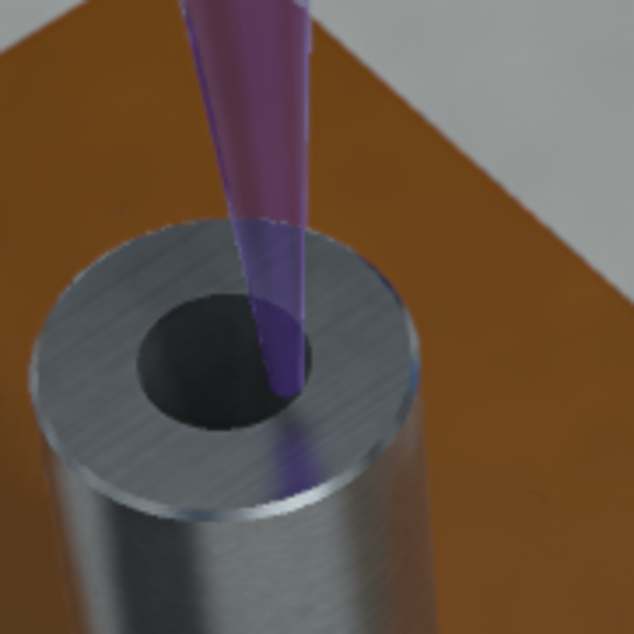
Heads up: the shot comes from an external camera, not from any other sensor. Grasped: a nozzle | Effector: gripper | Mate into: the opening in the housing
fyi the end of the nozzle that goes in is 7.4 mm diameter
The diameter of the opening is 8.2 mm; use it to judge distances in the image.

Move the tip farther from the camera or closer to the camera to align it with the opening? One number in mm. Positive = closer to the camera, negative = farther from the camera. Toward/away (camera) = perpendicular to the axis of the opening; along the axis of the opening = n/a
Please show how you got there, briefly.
Tip at [286, 384], opening at [224, 361]
Gap along the axis ≈ 1.5 mm
Pushed straight in, it lands at [288, 404]
Its miss has a component of 49.8 px closer to the camera
Scale that way ≈ 16.8 px/mm
Offset = 49.8 / 16.8 = 3.0 mm
Final answer: -3.0
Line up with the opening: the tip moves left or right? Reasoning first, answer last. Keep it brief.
Tip at [286, 384], opening at [224, 361]
Gap along the axis ≈ 1.5 mm
Pushed straight in, it lands at [288, 404]
Its miss has a component of 59.1 px right
Scale that way ≈ 21.54 px/mm
Offset = 59.1 / 21.54 = 2.7 mm
Final answer: left
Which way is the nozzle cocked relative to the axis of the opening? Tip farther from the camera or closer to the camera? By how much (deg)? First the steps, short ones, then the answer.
If it were straight, the nozzle would be seen about 39° from end-on
It's seen about 36° from end-on
Its upper end leans 39 - 36 = 3° closer to the camera, so its tip points farther from the camera
Final answer: 3° farther
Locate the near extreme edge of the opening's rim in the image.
[231, 429]
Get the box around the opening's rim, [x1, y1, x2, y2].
[136, 293, 311, 430]
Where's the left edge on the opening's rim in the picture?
[137, 370]
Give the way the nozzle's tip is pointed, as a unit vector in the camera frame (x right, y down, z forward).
[-0.01, 0.53, 0.85]
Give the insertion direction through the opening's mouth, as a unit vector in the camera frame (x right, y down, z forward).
[-0.01, 0.56, 0.83]
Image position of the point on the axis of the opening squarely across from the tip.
[221, 340]
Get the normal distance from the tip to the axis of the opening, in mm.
4.0
